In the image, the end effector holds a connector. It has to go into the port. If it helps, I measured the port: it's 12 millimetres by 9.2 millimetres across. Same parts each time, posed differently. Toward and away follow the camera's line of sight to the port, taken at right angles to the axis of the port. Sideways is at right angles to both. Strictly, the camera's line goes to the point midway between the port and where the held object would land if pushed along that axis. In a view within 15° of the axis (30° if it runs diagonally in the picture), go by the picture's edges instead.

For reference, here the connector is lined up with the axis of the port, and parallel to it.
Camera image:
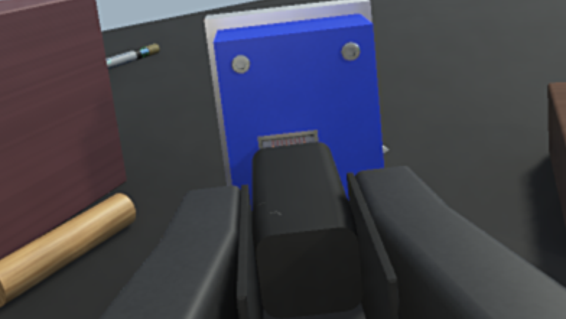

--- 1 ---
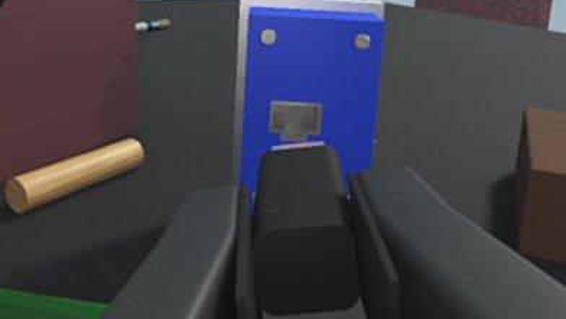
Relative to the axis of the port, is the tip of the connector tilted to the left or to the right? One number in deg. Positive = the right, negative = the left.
1

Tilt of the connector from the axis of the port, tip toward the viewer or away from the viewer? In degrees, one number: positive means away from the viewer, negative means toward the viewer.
2
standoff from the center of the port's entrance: 25.5 mm

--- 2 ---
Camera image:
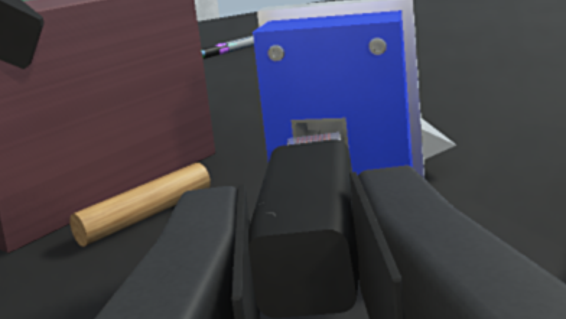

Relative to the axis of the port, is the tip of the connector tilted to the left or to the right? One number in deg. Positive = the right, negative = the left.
-6

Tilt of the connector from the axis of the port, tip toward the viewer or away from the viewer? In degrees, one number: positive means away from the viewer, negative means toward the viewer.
2
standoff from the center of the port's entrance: 13.5 mm
